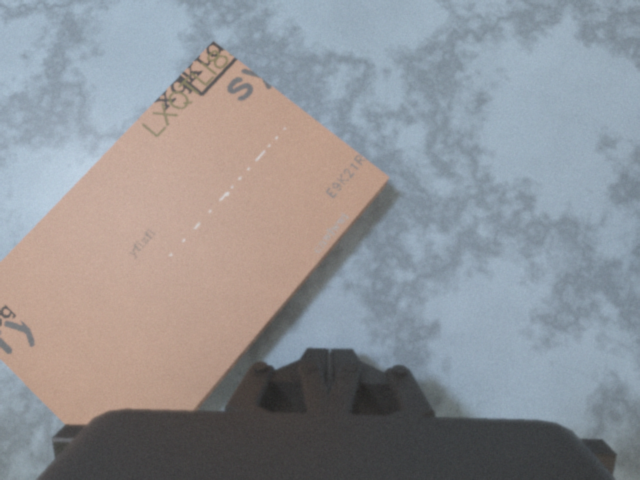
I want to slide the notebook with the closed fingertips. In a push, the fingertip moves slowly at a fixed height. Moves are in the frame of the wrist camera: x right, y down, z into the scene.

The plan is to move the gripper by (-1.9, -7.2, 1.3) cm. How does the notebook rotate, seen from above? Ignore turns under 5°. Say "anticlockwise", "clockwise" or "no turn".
anticlockwise

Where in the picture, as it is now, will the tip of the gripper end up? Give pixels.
(280, 181)

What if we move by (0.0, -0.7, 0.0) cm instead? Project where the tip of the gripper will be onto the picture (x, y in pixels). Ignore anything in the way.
(329, 356)

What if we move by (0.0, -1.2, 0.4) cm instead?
(329, 339)
